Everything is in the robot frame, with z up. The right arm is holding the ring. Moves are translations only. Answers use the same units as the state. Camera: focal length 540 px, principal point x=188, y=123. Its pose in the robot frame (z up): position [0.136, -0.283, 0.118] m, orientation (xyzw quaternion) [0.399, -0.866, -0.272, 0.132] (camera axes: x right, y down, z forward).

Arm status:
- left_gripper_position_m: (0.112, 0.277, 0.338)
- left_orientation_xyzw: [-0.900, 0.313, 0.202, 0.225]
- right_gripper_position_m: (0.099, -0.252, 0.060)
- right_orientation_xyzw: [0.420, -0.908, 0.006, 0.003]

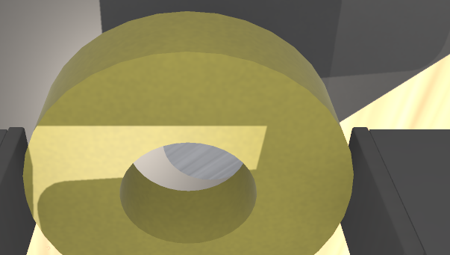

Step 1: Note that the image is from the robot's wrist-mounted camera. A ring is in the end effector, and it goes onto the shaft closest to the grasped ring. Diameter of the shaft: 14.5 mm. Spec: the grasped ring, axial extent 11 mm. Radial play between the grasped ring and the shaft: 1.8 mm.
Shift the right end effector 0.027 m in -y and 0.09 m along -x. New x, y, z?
(0.009, -0.279, 0.060)
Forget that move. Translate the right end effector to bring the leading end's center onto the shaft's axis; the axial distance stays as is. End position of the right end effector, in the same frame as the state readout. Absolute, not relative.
(0.097, -0.255, 0.060)
